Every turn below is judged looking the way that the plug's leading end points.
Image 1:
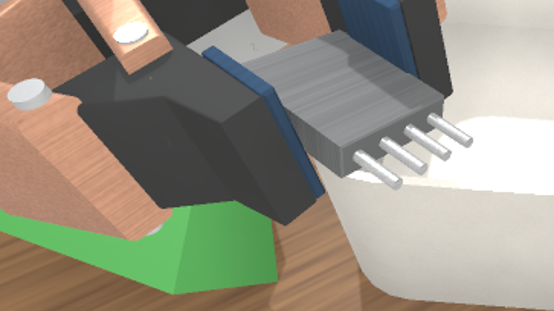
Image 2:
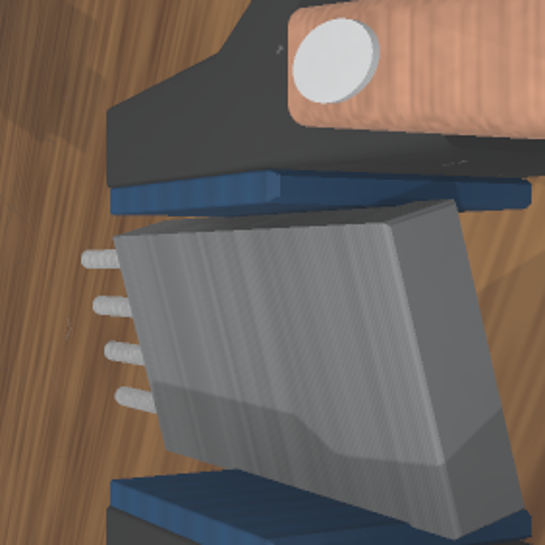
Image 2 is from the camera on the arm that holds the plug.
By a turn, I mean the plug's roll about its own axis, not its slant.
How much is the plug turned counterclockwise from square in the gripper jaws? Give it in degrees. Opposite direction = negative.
16
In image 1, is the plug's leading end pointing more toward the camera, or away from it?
Toward
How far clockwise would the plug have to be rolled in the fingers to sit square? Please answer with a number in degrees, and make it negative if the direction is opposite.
16
